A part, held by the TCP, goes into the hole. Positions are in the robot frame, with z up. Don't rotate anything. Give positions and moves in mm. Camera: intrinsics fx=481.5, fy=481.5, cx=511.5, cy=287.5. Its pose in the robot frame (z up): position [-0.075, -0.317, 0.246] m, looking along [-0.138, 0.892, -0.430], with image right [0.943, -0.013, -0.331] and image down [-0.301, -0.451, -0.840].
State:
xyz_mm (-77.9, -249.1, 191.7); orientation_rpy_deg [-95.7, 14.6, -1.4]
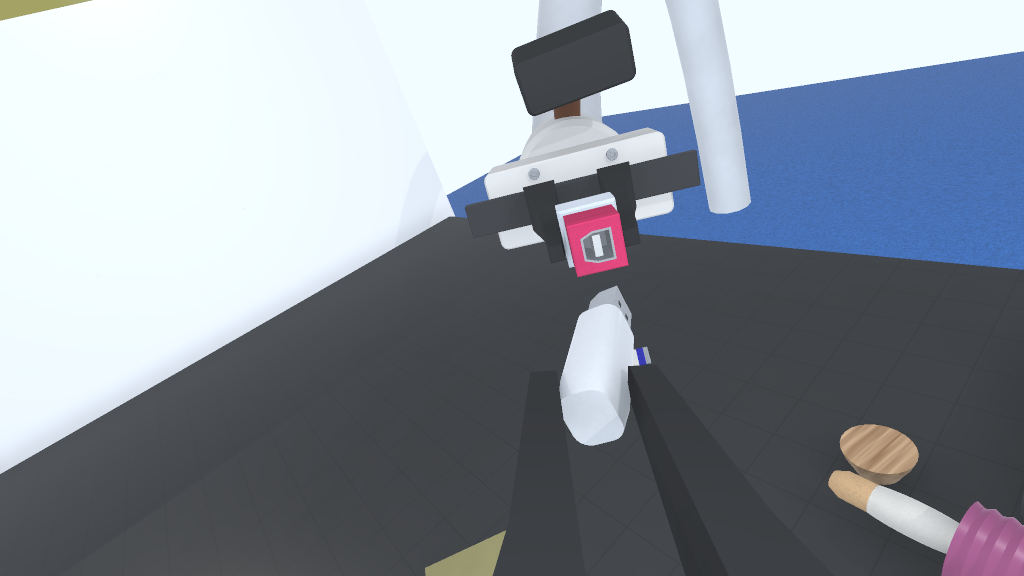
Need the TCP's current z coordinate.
191.7 mm
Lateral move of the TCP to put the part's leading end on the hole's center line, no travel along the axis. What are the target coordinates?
(-75.1, -248.5, 197.5)
